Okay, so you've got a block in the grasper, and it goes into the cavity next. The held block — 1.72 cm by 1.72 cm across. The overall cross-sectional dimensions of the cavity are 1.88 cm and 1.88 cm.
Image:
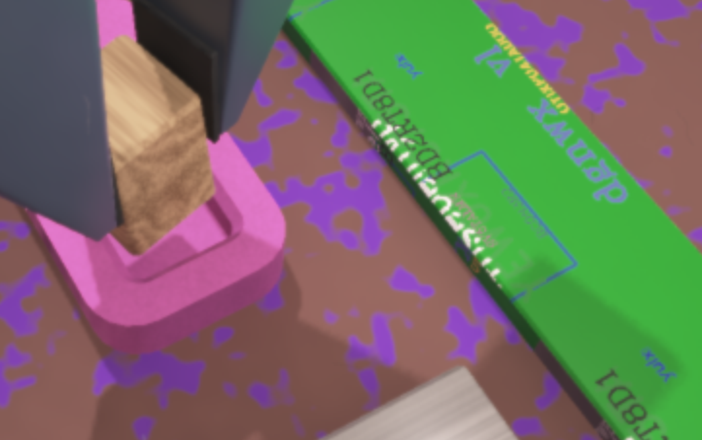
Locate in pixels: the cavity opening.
(159, 209)

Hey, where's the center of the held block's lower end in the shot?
(142, 193)

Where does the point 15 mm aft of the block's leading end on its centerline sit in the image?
(127, 139)

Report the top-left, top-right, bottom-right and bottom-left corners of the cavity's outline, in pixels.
(83, 191), (182, 144), (237, 227), (134, 277)

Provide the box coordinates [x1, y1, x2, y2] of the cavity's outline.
[83, 144, 237, 277]

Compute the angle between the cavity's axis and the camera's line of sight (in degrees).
33

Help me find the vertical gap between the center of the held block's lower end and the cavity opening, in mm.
6.4

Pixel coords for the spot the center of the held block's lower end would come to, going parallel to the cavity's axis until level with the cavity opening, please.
(146, 215)

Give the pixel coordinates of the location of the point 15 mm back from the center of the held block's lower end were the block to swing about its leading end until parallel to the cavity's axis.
(134, 136)

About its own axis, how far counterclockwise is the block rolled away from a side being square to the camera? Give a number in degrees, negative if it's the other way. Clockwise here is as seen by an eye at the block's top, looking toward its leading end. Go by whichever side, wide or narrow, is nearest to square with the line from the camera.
27

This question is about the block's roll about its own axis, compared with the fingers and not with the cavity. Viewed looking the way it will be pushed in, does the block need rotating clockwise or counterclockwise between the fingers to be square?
counterclockwise

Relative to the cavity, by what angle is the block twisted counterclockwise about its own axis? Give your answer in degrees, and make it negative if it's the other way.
13

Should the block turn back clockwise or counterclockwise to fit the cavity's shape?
clockwise

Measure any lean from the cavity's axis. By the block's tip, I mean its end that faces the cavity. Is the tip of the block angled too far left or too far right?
Too far right

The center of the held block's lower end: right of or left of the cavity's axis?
left

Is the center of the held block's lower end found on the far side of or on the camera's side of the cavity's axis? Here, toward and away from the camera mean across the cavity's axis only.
camera's side

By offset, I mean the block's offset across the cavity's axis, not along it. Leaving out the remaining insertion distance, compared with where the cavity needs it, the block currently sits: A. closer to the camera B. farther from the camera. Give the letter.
A
